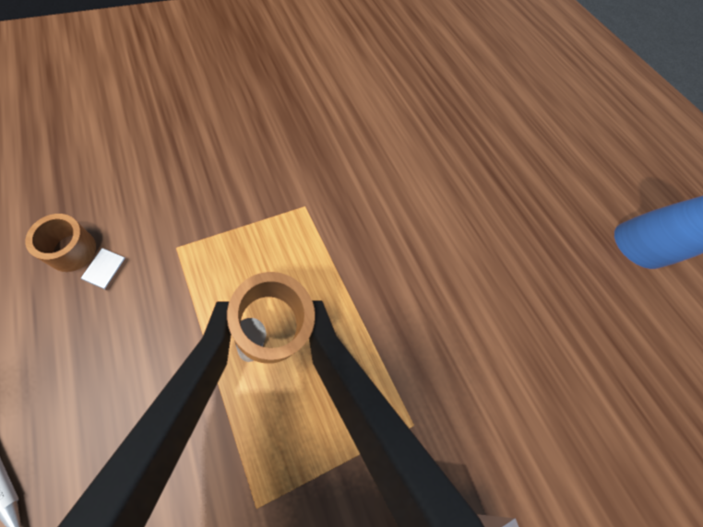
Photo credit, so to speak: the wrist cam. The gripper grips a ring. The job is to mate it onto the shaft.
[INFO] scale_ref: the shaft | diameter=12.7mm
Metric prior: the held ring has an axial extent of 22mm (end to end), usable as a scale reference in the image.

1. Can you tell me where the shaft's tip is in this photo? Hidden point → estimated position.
(249, 334)

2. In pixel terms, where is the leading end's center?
(268, 324)

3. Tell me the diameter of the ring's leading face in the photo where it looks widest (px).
75 px

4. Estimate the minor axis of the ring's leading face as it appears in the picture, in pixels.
73 px

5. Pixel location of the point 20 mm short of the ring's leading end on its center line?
(271, 314)

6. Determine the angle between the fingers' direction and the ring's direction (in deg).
52°

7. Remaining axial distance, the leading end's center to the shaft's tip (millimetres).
Hard to tell when looking along the axis: about 1 to 15 mm. A side view would help.

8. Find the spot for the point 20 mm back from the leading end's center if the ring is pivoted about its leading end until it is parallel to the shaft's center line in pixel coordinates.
(272, 314)

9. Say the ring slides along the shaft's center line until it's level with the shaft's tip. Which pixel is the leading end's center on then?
(268, 325)

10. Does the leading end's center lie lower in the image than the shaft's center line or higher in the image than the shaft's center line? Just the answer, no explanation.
higher

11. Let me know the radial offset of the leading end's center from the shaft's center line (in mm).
7.9 mm
